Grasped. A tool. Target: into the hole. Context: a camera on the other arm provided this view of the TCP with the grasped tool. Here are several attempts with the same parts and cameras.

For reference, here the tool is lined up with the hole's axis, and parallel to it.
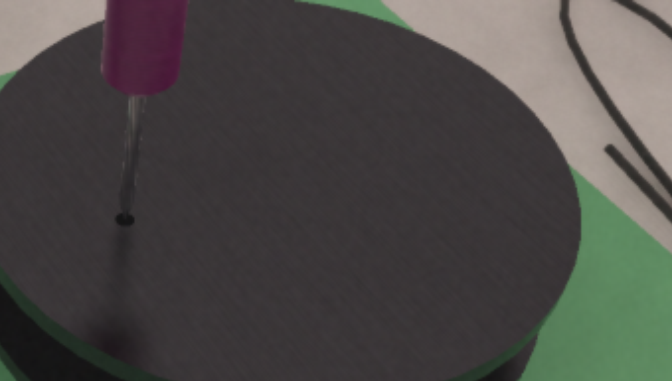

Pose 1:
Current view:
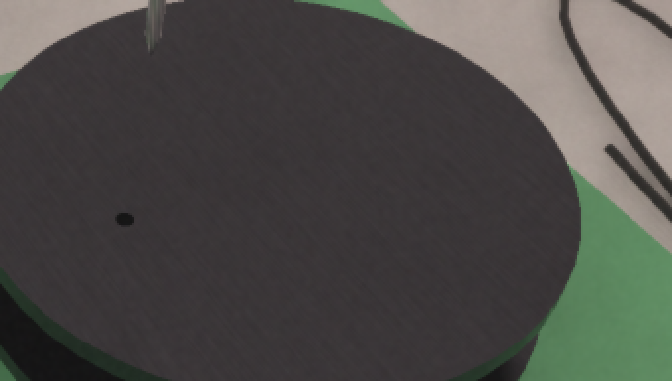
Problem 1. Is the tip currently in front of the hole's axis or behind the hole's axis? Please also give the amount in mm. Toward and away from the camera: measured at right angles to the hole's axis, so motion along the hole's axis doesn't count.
Behind, 2 mm
